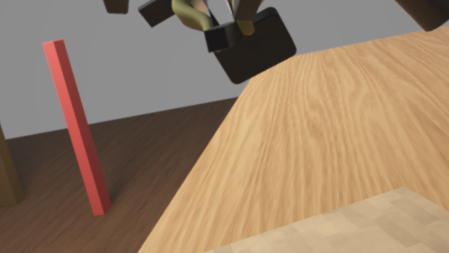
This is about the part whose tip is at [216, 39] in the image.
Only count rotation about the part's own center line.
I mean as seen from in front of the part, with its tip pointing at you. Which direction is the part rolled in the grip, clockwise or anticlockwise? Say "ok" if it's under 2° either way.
Clockwise
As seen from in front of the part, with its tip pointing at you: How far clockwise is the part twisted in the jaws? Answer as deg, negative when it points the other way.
16.0
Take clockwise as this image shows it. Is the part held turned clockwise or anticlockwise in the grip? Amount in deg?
Clockwise, 16.0°
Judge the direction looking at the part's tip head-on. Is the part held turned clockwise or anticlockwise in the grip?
Clockwise
